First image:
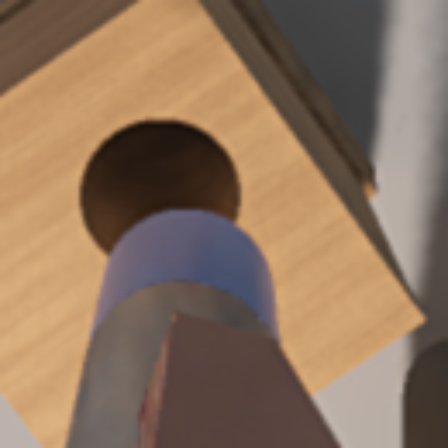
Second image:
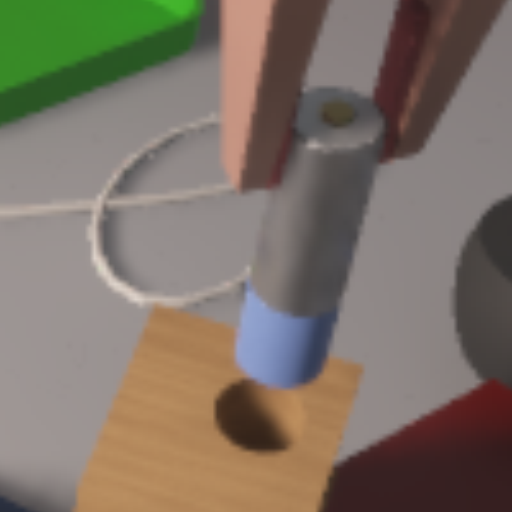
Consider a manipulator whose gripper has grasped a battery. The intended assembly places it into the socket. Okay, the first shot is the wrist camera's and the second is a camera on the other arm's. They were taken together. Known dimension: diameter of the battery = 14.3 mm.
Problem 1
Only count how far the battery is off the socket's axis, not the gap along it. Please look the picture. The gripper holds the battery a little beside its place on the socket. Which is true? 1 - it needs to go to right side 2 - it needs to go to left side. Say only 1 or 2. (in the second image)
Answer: 2
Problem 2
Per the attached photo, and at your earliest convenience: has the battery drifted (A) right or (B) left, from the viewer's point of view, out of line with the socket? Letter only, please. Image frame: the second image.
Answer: A
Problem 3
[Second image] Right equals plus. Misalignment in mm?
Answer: 1 mm
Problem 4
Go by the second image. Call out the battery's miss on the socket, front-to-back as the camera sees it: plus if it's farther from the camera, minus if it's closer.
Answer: -2 mm
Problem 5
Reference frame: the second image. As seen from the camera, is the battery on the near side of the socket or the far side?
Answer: near
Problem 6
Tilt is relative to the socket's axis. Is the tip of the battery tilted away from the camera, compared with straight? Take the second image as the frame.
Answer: No
